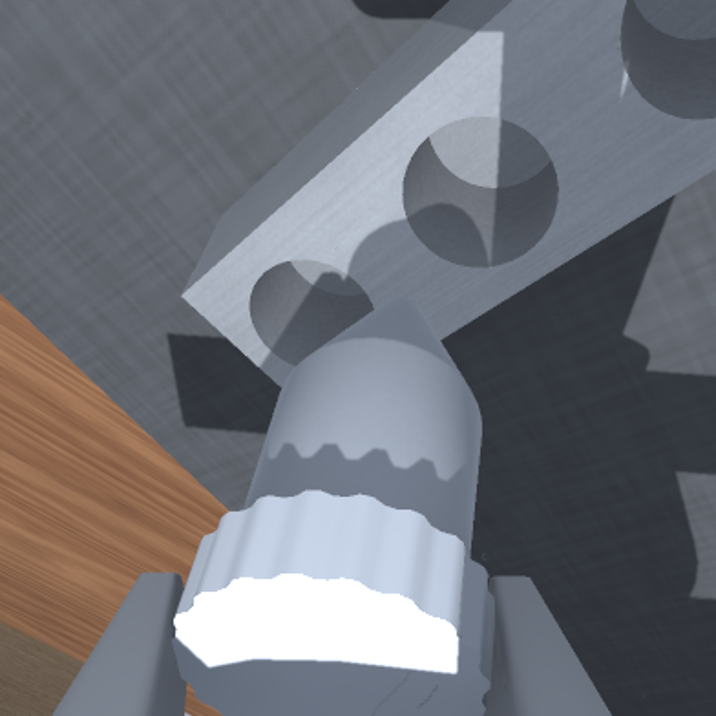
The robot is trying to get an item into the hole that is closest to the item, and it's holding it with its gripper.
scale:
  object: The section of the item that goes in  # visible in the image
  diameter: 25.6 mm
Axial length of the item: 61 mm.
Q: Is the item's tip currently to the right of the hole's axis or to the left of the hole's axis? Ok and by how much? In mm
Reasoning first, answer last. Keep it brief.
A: Tip at (400, 318), hole at (478, 197)
Gap along the axis ≈ 40.6 mm
Pushed straight in, it lands at (442, 165)
Its miss has a component of 43.0 px to the left
Scale that way ≈ 6.0 px/mm
Offset = 43.0 / 6.0 = 7.2 mm
=> 7.2 mm left
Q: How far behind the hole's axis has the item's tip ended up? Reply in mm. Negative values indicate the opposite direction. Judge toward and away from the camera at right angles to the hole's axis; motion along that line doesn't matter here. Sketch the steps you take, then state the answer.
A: Tip at (400, 318), hole at (478, 197)
Gap along the axis ≈ 40.6 mm
Pushed straight in, it lands at (442, 165)
Its miss has a component of 22.2 px toward the viewer
Scale that way ≈ 5.9 px/mm
Offset = 22.2 / 5.9 = 3.8 mm
=> -3.8
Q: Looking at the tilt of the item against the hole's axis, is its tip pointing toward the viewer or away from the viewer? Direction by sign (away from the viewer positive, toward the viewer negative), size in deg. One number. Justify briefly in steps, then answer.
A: Tip at (400, 318)
50 mm back along its center line: (343, 595)
If it were straight, that would be at (321, 604)
The difference has a component of 13.1 px toward the viewer
At about 5.3 px/mm, that's 13.1 / 5.3 = 2.5 mm
Its back end leans asin(2.5 / 50) = 3° that way, so its tip points away from the viewer
=> +3
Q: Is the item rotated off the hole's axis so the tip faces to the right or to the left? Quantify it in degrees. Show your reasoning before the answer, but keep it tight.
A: Tip at (400, 318)
50 mm back along its center line: (343, 595)
If it were straight, that would be at (321, 604)
The difference has a component of 19.7 px to the right
At about 9.34 px/mm, that's 19.7 / 9.34 = 2.1 mm
Its back end leans asin(2.1 / 50) = 2° that way, so its tip points to the left
=> 2 degrees left
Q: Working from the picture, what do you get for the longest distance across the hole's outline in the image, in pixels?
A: 156
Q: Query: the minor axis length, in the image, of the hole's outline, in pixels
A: 150
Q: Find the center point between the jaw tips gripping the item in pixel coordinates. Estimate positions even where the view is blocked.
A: (335, 599)
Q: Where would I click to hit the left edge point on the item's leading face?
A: (378, 313)
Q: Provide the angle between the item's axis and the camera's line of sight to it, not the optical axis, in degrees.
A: 34
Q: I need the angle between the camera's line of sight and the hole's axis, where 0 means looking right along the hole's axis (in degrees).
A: 30
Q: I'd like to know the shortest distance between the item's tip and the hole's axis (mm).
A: 8.1
